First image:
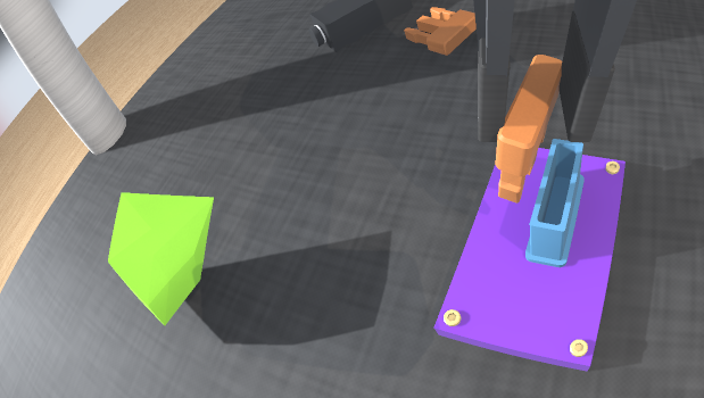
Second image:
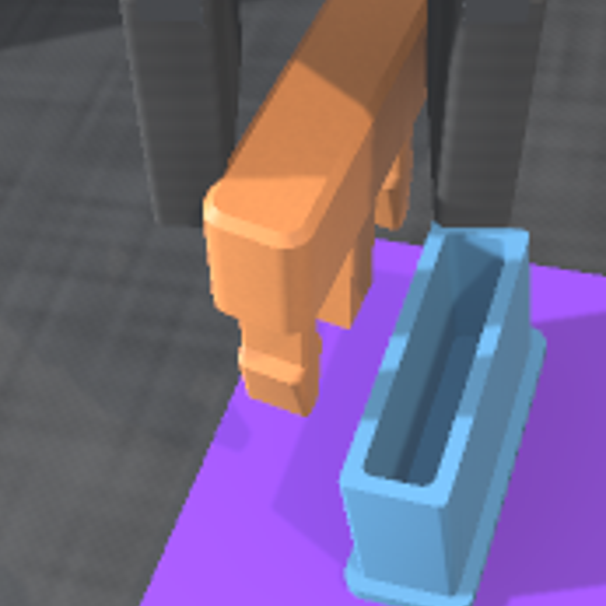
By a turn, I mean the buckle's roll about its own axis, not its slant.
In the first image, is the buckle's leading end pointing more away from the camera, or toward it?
Away
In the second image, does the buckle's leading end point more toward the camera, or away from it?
Away
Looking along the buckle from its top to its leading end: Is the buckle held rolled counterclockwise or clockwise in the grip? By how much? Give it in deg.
Clockwise, 22.2°
